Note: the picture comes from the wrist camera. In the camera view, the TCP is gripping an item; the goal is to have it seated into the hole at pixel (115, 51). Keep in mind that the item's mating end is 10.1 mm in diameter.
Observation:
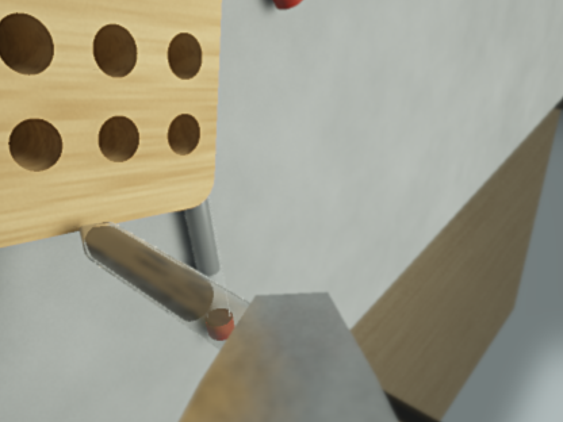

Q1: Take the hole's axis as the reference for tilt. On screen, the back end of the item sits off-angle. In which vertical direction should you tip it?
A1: Up

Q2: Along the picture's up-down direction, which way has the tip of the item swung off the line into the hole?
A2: Upward

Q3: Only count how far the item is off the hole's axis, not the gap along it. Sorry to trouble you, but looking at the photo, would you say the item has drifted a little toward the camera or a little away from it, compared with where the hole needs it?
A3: away

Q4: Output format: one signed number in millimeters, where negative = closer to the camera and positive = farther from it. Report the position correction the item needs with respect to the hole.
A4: -5.8

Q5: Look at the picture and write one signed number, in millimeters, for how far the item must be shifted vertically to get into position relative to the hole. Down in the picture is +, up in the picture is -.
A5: -41.0 mm

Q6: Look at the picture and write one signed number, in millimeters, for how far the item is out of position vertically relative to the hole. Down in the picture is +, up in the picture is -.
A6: +41.0 mm

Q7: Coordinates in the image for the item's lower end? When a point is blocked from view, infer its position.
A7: x=84, y=229

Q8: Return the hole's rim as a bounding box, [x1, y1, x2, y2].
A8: [92, 23, 137, 77]

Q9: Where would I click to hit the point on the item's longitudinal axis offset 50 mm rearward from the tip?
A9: x=224, y=318

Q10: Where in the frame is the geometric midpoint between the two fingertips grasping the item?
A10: x=295, y=339

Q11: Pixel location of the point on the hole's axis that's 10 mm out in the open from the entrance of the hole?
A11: x=142, y=55

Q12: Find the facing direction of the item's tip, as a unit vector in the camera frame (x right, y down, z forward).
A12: [-0.75, -0.37, 0.55]

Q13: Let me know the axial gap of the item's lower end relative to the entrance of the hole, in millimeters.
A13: 0.2 mm

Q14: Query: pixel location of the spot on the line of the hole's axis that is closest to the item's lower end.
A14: x=116, y=51

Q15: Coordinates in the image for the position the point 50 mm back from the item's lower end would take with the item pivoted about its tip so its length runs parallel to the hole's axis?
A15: x=226, y=311

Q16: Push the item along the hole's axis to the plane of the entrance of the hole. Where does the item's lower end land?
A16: x=83, y=229
